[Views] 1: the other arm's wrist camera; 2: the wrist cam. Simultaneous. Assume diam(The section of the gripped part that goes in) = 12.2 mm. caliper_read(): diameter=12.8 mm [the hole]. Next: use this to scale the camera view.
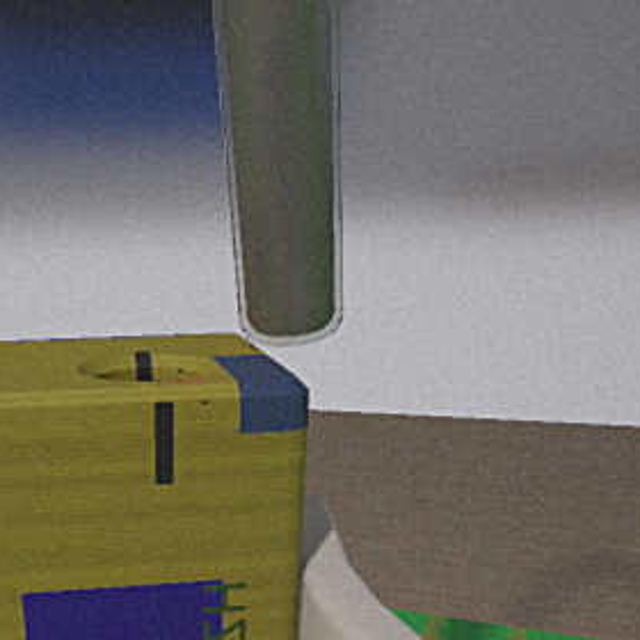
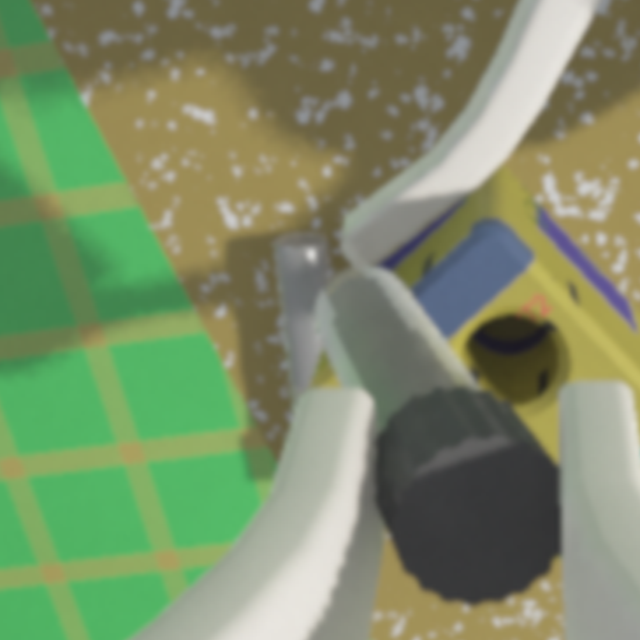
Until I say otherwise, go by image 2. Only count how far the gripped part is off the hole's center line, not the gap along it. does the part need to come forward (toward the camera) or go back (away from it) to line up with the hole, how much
back, 5 mm

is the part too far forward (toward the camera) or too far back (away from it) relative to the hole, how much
too far forward, 5 mm

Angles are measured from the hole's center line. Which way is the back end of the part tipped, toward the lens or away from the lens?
Toward the lens

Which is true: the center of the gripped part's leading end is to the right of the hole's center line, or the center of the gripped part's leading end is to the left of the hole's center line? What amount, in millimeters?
left, 19 mm

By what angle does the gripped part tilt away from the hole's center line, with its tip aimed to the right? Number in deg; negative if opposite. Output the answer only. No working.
-14

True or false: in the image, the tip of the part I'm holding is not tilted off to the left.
False
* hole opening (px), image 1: [148, 366]
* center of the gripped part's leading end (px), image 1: [291, 328]
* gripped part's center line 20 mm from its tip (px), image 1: [282, 146]
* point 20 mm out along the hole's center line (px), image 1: [144, 165]
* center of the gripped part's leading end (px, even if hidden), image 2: [363, 312]
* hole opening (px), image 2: [510, 364]
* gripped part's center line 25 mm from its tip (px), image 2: [400, 377]
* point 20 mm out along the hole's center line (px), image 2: [511, 427]
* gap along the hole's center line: 2 mm
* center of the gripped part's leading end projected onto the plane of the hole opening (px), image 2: [364, 306]
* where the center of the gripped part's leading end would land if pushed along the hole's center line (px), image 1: [290, 348]

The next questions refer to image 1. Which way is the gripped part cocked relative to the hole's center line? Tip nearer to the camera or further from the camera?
further

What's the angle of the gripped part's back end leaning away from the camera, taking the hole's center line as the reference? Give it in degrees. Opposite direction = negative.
-14

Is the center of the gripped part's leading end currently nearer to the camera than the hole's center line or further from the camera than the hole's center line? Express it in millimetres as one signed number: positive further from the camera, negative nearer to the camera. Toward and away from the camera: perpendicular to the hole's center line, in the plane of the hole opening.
11

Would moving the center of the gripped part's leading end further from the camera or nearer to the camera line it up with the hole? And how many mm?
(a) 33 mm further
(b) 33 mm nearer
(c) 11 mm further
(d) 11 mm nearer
d

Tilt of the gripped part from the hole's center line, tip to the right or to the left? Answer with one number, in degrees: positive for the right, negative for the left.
6

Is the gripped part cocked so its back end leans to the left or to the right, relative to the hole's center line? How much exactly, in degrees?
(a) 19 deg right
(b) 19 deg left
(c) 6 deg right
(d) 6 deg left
d
